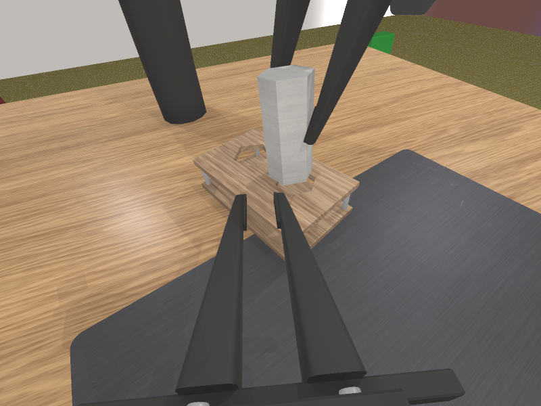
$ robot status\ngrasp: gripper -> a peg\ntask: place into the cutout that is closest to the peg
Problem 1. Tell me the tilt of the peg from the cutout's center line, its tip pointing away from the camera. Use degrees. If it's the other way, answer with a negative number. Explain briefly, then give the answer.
If it were straight, the peg would be seen about 51° from end-on
It's seen about 55° from end-on
Its back end leans 55 - 51 = 4° further from the camera, so its tip points nearer to the camera
=> -4

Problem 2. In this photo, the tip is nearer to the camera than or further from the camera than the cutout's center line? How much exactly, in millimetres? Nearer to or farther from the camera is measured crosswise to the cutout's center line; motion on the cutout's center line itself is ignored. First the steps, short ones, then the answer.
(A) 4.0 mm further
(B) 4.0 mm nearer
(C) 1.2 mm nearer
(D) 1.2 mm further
Tip at (290, 172), cutout at (295, 181)
Gap along the axis ≈ 13.2 mm
Pushed straight in, it lands at (290, 184)
Its miss has a component of 3.1 px nearer to the camera
Scale that way ≈ 0.78 px/mm
Offset = 3.1 / 0.78 = 4.0 mm
=> B

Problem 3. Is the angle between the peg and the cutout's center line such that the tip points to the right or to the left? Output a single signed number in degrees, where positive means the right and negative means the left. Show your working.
Tip at (290, 172)
50 mm back along its center line: (287, 111)
If it were straight, that would be at (290, 113)
The difference has a component of 2.7 px to the left
At about 1.5 px/mm, that's 2.7 / 1.5 = 1.8 mm
Its back end leans asin(1.8 / 50) = 2° that way, so its tip points to the right
=> +2

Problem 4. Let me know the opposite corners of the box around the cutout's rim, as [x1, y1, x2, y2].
[276, 168, 315, 194]

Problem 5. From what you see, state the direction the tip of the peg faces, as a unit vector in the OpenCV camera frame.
[0.09, 0.74, 0.67]
